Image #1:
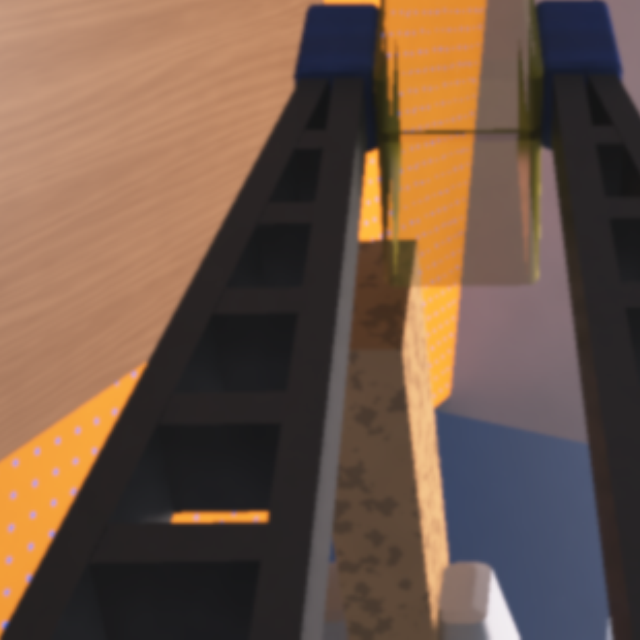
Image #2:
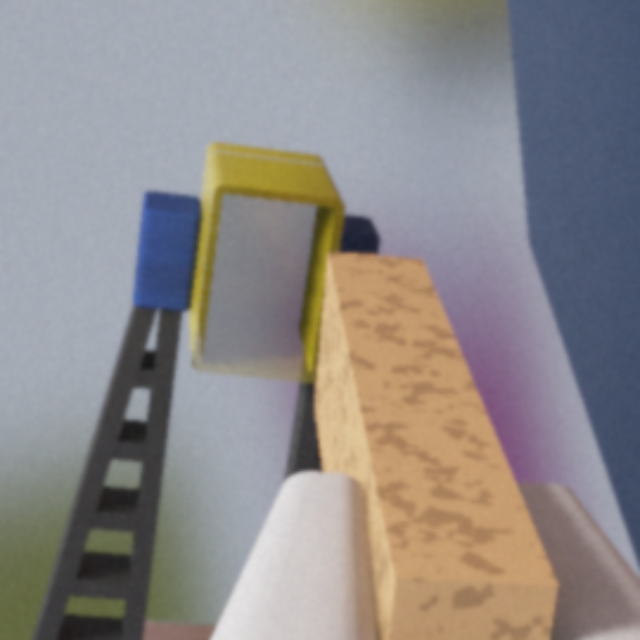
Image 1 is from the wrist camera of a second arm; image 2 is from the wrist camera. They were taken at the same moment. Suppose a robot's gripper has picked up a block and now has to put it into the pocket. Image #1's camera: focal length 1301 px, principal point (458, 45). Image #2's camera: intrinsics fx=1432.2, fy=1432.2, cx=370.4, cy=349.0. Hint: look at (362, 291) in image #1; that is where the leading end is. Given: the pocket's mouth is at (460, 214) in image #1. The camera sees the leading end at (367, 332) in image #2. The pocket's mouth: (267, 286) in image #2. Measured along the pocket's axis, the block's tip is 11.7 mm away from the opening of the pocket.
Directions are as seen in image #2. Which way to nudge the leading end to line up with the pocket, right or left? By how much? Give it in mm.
Left, 11.4 mm
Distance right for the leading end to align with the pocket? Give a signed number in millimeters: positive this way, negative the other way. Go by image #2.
-11.4
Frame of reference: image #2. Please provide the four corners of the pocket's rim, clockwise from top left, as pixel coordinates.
(223, 194), (336, 207), (310, 374), (201, 363)
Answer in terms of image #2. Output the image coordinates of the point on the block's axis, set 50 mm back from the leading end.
(407, 491)
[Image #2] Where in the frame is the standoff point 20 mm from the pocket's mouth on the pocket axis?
(278, 332)
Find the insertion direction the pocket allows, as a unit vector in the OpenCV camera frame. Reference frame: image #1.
[-0.01, -0.86, -0.51]
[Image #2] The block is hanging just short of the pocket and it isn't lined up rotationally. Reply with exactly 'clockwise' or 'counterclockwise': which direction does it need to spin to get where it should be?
clockwise
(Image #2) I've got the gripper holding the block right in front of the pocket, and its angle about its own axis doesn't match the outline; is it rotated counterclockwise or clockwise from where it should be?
It's rotated 4° counterclockwise from where it should be.
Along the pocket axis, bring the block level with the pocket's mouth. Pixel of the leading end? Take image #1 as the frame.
(358, 222)
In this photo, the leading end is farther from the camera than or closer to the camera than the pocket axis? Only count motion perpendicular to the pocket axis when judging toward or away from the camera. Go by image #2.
Farther
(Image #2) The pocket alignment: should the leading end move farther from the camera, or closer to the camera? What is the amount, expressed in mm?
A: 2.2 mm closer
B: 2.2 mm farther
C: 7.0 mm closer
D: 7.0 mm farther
C
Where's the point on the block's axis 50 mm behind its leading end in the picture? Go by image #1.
(394, 544)
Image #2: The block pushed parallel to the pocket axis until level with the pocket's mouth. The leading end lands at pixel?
(357, 306)
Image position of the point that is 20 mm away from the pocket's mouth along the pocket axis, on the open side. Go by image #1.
(462, 329)
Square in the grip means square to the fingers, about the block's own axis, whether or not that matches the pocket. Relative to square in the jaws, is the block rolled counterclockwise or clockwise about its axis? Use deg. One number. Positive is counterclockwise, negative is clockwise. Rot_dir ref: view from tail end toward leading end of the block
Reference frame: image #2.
0
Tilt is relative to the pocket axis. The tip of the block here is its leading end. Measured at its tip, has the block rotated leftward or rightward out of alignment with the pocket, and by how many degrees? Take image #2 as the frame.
Rightward, 3°
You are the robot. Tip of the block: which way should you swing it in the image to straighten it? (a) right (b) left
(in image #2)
b
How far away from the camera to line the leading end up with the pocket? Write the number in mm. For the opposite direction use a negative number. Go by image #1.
0.8
